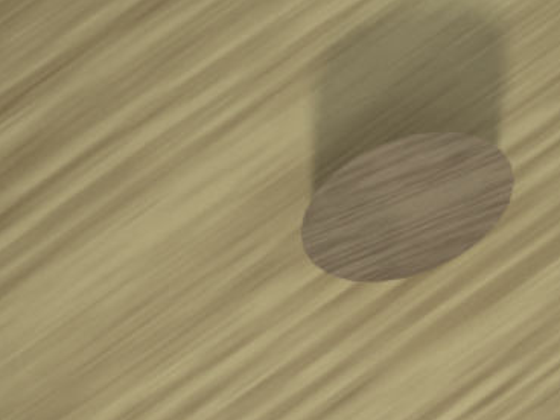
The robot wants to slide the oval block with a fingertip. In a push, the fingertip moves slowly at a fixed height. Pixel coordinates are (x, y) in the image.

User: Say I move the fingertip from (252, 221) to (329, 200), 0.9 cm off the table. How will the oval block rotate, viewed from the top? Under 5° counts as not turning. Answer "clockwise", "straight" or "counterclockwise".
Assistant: straight
